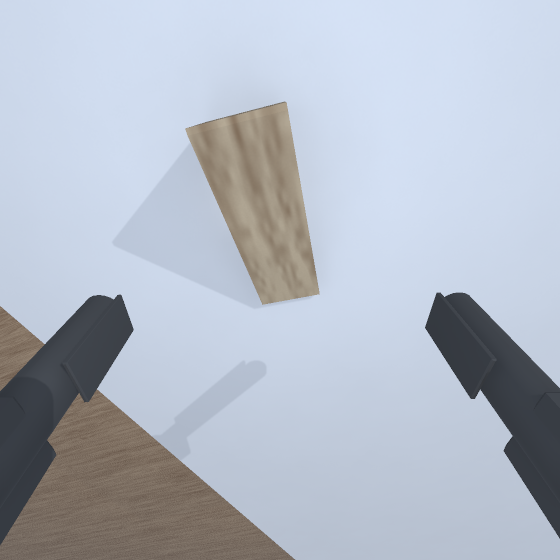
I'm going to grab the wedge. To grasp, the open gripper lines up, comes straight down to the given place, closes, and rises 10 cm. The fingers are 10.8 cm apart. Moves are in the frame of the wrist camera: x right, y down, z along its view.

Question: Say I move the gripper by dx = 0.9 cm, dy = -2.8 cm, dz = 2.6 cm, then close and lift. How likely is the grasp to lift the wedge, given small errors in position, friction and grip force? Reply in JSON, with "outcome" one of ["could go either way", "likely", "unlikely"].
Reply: {"outcome": "could go either way"}

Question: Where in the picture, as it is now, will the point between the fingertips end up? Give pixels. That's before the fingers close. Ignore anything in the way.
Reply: (300, 241)

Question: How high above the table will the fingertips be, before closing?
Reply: 1.0 cm

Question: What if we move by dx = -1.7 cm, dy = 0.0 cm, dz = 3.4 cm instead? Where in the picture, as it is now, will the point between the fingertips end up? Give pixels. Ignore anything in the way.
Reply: (243, 303)

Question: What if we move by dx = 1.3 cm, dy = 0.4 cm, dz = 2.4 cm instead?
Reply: (308, 314)

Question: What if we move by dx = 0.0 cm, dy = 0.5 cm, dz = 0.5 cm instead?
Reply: (279, 323)

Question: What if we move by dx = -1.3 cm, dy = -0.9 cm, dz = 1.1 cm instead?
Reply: (247, 286)

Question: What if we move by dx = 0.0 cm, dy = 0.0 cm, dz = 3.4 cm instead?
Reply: (279, 303)

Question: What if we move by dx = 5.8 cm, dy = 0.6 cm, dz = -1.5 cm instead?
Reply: (469, 337)
